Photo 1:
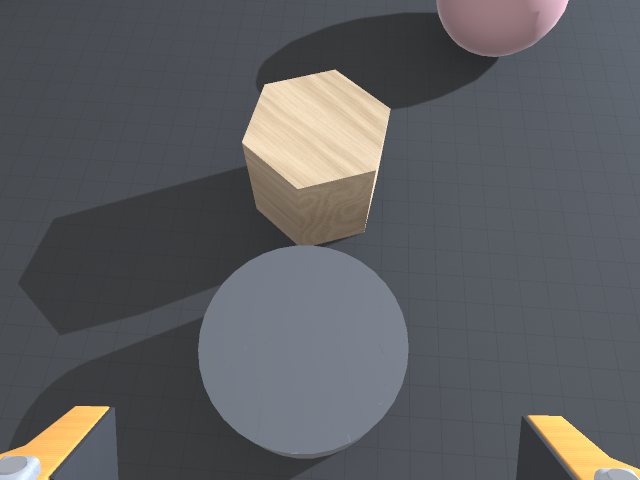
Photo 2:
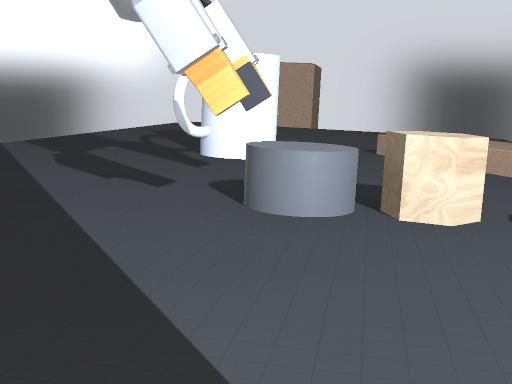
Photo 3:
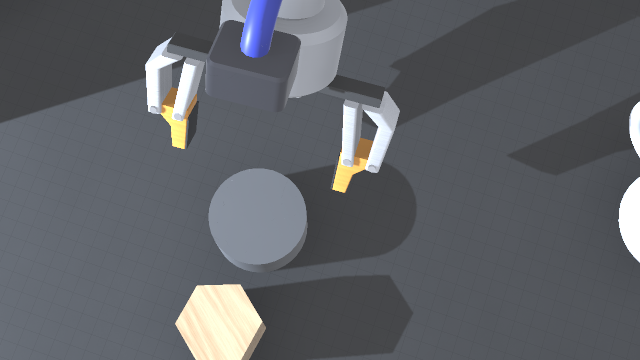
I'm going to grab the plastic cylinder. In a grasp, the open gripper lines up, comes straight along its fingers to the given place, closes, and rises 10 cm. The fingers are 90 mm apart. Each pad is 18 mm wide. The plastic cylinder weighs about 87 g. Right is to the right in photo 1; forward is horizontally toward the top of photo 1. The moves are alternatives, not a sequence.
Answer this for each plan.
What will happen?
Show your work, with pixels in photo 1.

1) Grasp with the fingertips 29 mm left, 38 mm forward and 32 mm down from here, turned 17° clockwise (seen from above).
Open fingertips: [101, 283] and [362, 370]
Their height above the table: 22 mm
Way in: a finger hits the plastic cylinder at [363, 434].
Answer: A finger hits the plastic cylinder on the way in.

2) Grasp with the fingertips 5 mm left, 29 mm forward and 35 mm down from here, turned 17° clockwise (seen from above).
Open fingertips: [172, 310] and [441, 400]
Their height above the table: 19 mm
Way in: clear.
The fingers overlap it by 23 mm from their tips.
Width at the pads: 60 mm
Once gripped, the pads press on it head-on.
Weight: about 87 g
Center of mass: [304, 353]
The pads can hold that.
Answer: It's held firmly, and lifts cleanly.

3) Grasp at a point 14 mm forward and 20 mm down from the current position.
Open fingertips: [155, 392] and [481, 399]
Their height above the table: 34 mm
Way in: clear.
The fingers overlap it by 5 mm from their tips.
They meet a corner or a slope.
That's too steep for friction to hold.
Answer: It slips out of the fingers as they lift.

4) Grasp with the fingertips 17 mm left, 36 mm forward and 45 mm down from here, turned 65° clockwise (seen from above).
Open fingertips: [226, 233] and [321, 476]
Their height above the table: 9 mm
Way in: clear.
The fingers overlap it by 32 mm from their tips.
Width at the pads: 60 mm
Once gripped, the pads press on it about 5° from head-on.
Weight: about 87 g
Center of mass: [304, 353]
The pads can hold that.
Answer: It's held firmly, and lifts cleanly.

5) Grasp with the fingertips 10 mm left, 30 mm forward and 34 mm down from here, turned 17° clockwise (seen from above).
Open fingertips: [156, 308] and [426, 396]
Their height above the table: 21 mm
Way in: clear.
The fingers overlap it by 22 mm from their tips.
Width at the pads: 60 mm
Once gripped, the pads press on it head-on.
Weight: about 87 g
Center of mass: [304, 353]
The pads can hold that.
Answer: It's held firmly, and lifts cleanly.
